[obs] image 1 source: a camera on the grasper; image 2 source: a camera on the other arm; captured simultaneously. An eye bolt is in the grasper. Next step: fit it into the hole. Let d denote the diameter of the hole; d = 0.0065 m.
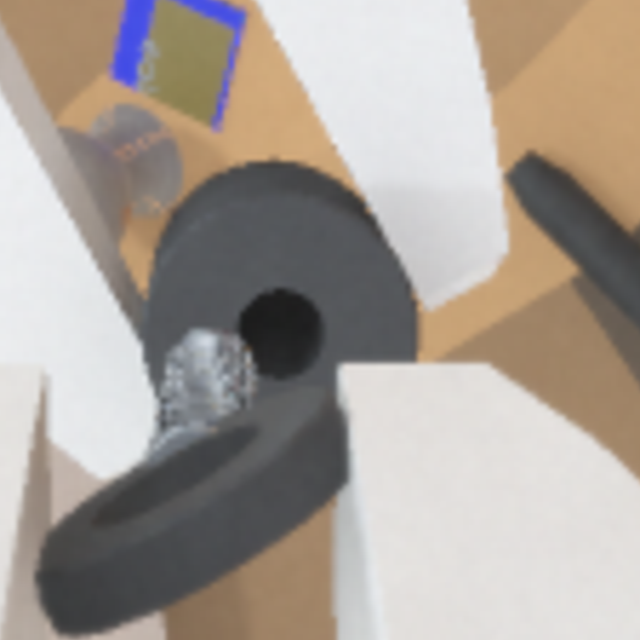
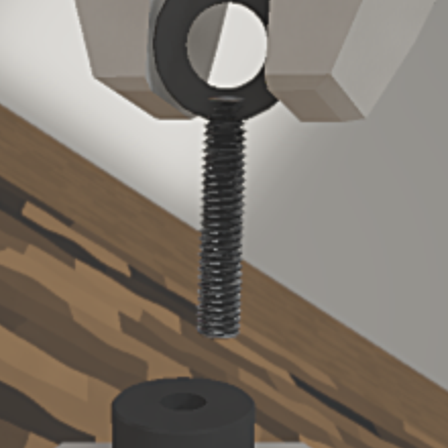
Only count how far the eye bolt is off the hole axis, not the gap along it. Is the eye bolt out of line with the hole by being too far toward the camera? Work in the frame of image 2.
Yes
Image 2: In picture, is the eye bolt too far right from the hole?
Yes
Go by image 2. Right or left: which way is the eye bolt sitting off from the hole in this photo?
right
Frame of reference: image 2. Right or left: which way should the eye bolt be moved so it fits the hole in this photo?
left
